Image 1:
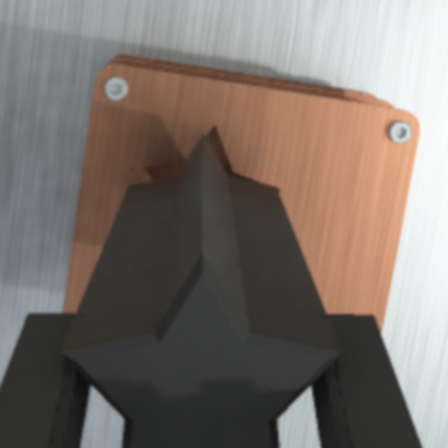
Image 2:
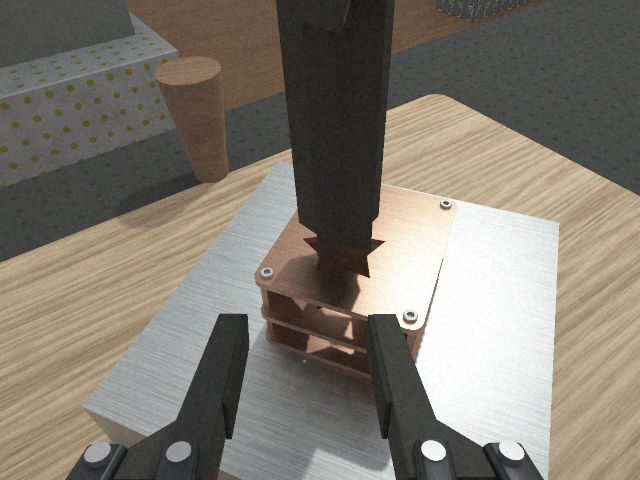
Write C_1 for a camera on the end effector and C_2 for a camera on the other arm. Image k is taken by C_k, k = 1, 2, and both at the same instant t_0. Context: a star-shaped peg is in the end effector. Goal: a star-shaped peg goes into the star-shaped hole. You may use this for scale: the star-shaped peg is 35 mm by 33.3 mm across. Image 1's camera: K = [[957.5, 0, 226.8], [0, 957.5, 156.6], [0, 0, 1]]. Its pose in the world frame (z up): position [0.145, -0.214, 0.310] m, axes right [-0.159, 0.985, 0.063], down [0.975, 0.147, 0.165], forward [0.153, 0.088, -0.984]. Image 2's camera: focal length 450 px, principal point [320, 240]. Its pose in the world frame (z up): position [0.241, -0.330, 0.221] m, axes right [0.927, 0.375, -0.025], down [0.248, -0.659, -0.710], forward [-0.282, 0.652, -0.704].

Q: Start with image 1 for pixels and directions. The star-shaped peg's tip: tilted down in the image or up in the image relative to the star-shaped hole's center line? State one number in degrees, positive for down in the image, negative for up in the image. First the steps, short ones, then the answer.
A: Tip at [202, 208]
50 mm back along its center line: [202, 265]
If it were straight, that would be at [212, 266]
The difference has a component of 1.8 px up in the image
At about 5.18 px/mm, that's 1.8 / 5.18 = 0.3 mm
Its tail end leans asin(0.3 / 50) = 0° that way
Final answer: 0
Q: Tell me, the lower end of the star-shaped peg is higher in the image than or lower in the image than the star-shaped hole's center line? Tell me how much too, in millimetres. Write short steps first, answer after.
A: Tip at [202, 208], star-shaped hole at [202, 203]
Gap along the axis ≈ 12.0 mm
Pushed straight in, it lands at [200, 198]
Its miss has a component of 5.3 px up in the image
Scale that way ≈ 3.9 px/mm
Offset = 5.3 / 3.9 = 1.4 mm
Final answer: higher, 1.4 mm
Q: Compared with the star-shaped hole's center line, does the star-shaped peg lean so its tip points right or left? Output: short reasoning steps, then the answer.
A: Tip at [202, 208]
50 mm back along its center line: [202, 265]
If it were straight, that would be at [212, 266]
The difference has a component of 10.5 px left
At about 5.35 px/mm, that's 10.5 / 5.35 = 2.0 mm
Its tail end leans asin(2.0 / 50) = 2° that way, so its tip points right
Final answer: right
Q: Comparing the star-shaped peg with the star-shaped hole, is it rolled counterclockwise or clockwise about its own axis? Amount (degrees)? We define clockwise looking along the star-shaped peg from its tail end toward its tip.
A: counterclockwise, 8°
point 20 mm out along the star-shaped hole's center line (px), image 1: [205, 221]
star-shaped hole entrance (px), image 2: [343, 249]
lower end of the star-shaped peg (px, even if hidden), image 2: [340, 230]
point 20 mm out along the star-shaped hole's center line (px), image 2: [343, 216]
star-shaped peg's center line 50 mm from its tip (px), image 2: [339, 130]
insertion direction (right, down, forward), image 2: [0.02, 0.71, 0.70]
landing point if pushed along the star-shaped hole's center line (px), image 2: [340, 249]
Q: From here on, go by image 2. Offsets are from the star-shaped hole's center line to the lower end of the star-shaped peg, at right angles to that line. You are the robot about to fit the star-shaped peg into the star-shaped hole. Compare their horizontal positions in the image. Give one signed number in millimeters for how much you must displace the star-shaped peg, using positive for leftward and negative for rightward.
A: -1.4 mm
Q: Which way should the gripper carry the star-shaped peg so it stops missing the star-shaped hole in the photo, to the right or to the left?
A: It should carry it to the right.
